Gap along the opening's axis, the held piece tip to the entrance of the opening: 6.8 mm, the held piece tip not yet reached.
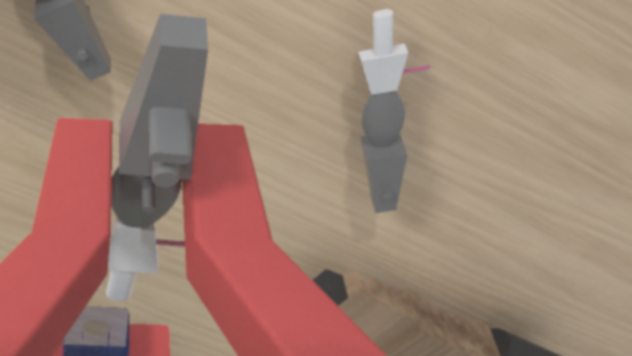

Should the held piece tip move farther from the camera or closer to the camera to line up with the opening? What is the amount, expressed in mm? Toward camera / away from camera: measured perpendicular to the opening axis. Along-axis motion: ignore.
closer, 1.9 mm

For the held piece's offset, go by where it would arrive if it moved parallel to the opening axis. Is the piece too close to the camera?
No.

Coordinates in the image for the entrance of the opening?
[96, 327]

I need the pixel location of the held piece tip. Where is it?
[118, 294]

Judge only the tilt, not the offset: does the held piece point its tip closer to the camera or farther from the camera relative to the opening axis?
farther

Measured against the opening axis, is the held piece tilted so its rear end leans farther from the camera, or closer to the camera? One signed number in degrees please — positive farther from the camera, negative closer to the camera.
-8.3

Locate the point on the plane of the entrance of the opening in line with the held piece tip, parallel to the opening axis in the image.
[115, 319]

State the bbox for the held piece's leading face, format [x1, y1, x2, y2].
[106, 286, 130, 301]

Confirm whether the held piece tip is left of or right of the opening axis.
right

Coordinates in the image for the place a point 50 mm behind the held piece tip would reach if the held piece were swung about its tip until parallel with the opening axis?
[142, 26]

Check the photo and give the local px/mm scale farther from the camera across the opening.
5.2

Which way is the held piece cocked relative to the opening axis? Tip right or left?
left

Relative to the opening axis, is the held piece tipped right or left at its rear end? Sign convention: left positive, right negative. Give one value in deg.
-4.3

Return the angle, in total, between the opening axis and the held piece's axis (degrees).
9.4 degrees
